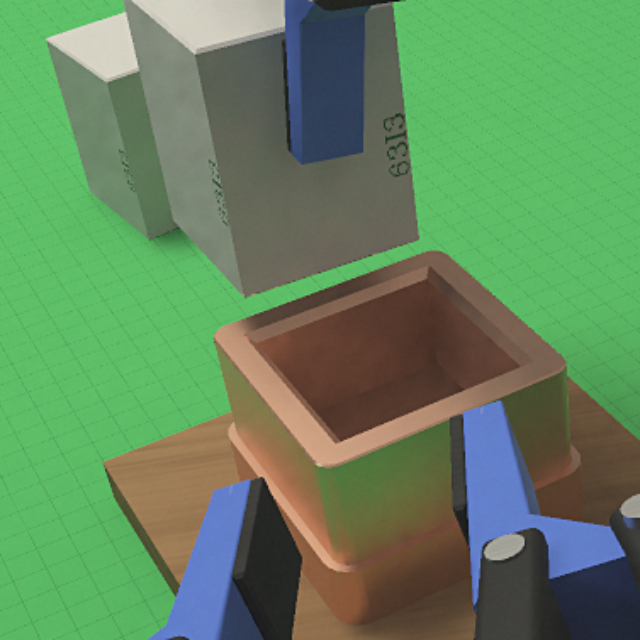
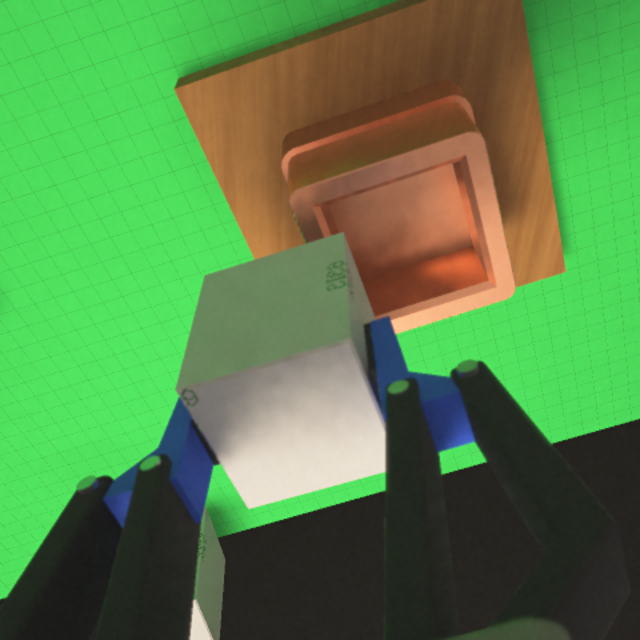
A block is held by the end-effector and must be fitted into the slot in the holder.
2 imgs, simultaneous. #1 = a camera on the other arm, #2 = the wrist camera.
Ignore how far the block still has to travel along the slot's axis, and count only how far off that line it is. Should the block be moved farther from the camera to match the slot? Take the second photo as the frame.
No
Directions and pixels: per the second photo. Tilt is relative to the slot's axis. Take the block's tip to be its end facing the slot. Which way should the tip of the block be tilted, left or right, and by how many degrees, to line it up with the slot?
Left, 2 degrees
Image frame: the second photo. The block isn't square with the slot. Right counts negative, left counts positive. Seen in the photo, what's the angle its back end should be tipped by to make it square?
-2°
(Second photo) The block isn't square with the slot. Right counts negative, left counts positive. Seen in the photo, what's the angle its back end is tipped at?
2°
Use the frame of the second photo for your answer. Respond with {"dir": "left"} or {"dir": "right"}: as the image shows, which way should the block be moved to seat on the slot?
{"dir": "right"}
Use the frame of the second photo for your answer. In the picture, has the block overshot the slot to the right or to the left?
It has overshot to the left.
